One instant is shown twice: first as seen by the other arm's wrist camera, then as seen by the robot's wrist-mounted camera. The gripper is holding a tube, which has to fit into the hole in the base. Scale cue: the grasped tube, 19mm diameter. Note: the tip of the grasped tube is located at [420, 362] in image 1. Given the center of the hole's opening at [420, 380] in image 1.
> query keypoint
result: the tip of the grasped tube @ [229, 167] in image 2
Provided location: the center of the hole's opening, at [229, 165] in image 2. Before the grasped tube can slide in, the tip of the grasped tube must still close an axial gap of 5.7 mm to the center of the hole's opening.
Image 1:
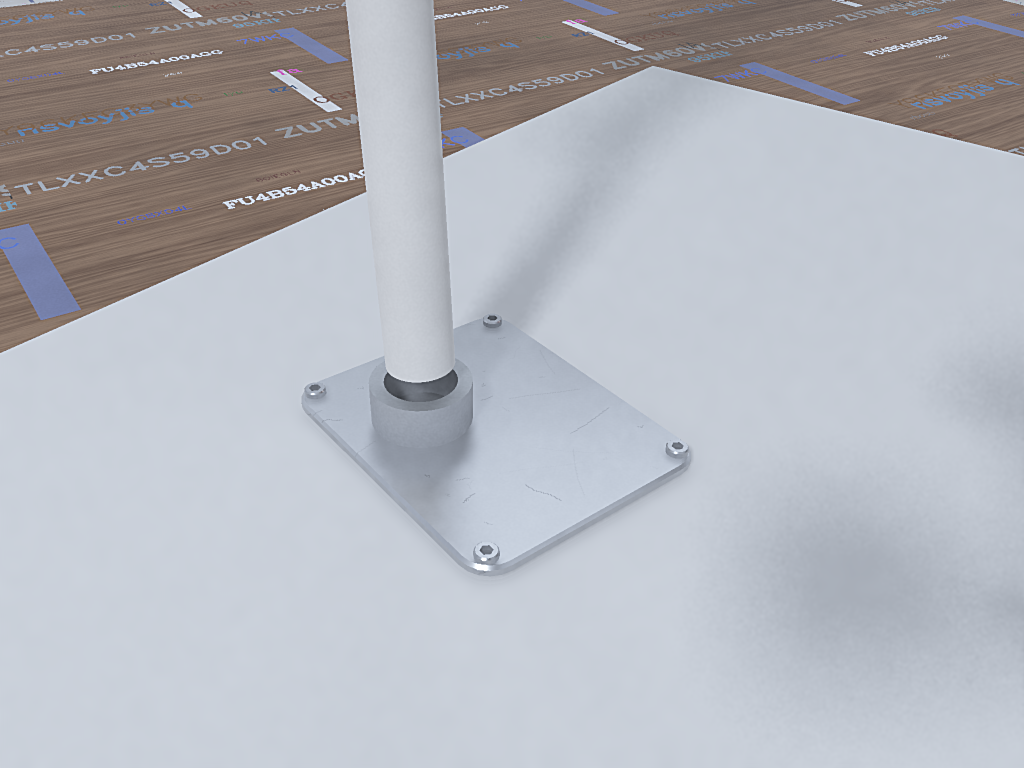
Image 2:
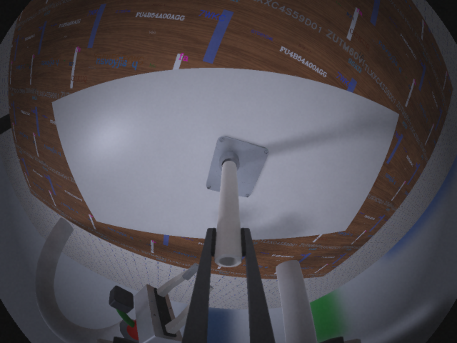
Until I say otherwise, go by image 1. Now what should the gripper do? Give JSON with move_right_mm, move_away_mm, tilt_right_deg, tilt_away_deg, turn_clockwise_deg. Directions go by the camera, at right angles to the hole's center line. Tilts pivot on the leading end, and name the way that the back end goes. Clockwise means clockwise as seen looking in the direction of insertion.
{"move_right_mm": -0.1, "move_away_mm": -0.1, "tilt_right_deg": 2, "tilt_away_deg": -1, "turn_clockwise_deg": 0}
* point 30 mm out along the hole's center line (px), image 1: [417, 285]
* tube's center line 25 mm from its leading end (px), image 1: [413, 281]
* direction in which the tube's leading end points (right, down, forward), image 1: [0.02, 0.83, 0.56]
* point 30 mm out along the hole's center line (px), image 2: [229, 177]
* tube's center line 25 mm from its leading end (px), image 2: [229, 176]
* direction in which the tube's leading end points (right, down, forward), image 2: [0.01, -0.49, 0.87]
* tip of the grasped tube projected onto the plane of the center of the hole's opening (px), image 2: [229, 165]
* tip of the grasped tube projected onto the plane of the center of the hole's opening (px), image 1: [421, 380]
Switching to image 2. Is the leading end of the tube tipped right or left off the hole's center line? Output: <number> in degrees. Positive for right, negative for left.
1
